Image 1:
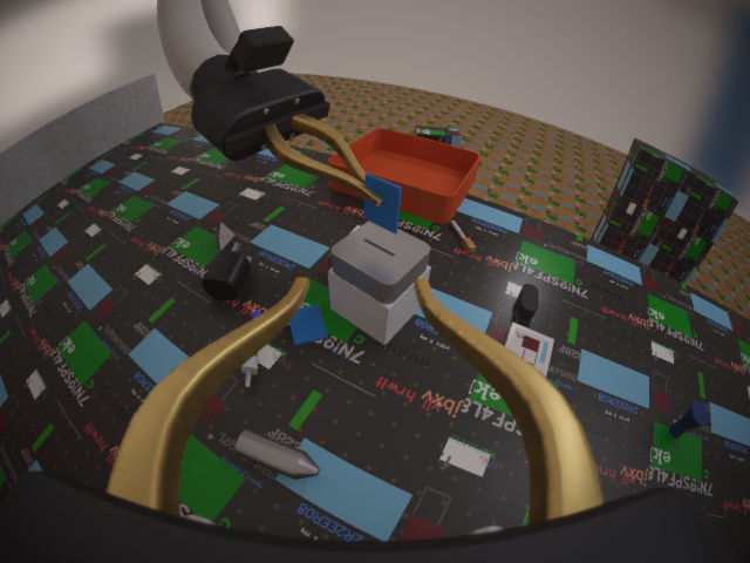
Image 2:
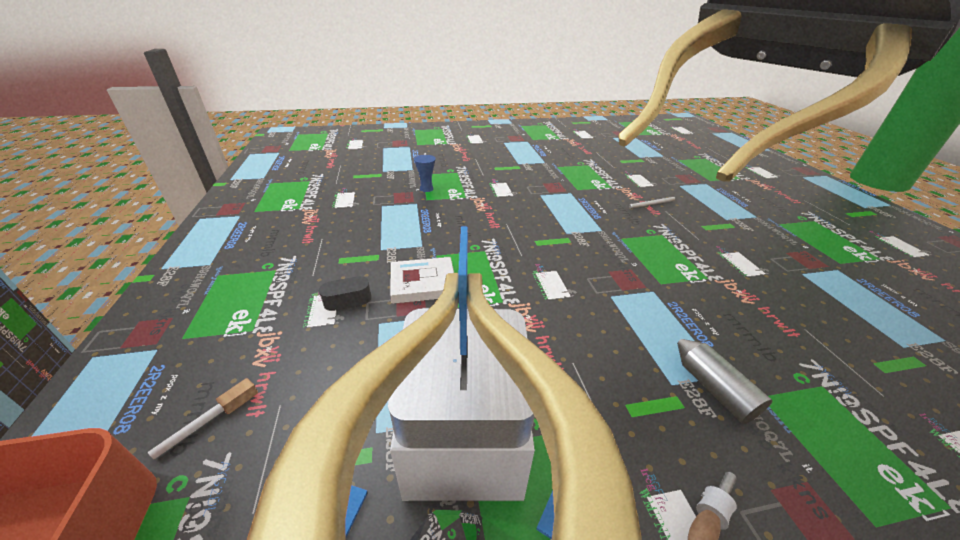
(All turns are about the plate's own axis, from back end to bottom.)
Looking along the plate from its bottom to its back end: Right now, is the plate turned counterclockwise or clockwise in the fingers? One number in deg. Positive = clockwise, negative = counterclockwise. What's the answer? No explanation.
0.0
